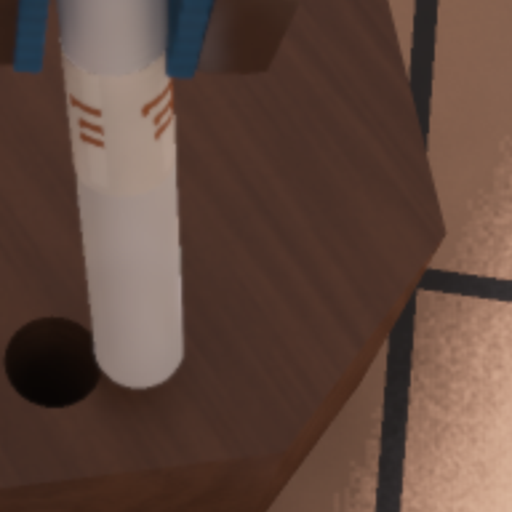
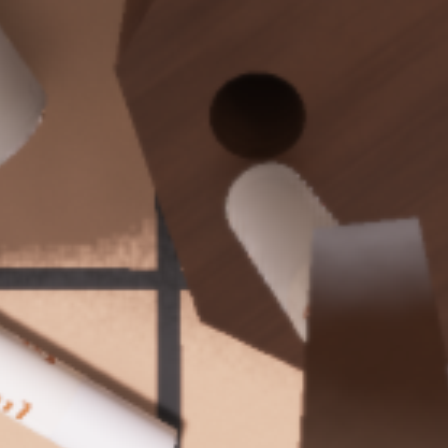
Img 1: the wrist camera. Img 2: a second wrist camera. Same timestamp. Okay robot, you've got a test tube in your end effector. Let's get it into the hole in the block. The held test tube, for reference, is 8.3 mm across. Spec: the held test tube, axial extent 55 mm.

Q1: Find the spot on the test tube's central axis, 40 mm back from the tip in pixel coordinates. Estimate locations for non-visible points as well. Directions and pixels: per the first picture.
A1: [115, 45]
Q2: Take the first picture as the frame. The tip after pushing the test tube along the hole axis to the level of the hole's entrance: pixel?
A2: [137, 365]
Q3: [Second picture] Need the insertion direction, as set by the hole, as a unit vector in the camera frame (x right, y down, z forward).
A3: [-0.01, -0.31, 0.95]
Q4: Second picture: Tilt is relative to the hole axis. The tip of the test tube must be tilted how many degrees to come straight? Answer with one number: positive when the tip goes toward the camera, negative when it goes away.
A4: +10°
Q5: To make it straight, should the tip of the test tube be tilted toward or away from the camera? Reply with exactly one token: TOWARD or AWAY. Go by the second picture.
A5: TOWARD
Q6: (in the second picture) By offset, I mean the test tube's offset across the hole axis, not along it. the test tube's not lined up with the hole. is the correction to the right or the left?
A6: to the left
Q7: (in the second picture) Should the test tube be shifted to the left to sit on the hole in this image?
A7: Yes
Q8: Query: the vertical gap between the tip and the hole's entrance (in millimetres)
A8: 2 mm
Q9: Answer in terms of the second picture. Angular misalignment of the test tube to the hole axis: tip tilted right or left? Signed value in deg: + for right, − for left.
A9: -13
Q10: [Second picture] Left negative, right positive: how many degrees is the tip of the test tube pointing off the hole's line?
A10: -13°
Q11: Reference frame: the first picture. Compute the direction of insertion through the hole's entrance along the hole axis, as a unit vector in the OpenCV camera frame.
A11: [-0.04, 0.35, 0.94]
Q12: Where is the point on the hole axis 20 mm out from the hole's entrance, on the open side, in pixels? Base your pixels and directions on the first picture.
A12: [68, 272]
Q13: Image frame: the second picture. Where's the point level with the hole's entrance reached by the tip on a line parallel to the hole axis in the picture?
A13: [266, 189]
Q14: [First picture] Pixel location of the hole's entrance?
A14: [53, 361]
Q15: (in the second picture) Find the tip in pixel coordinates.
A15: [265, 201]
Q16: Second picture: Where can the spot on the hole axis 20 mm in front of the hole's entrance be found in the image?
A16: [255, 215]
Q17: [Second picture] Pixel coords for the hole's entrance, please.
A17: [257, 116]
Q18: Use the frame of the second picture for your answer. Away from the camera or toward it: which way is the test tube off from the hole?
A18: away
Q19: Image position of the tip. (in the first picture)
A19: [139, 355]
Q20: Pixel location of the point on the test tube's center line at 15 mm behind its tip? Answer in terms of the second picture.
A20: [301, 251]
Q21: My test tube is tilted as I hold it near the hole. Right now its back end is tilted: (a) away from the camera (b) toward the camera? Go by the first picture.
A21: a
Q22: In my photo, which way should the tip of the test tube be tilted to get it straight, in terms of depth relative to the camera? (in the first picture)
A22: Away from the camera
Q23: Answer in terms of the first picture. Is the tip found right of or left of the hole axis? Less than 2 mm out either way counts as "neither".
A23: Right
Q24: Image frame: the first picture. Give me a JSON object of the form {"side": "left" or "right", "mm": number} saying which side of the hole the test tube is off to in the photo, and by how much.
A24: {"side": "right", "mm": 8}
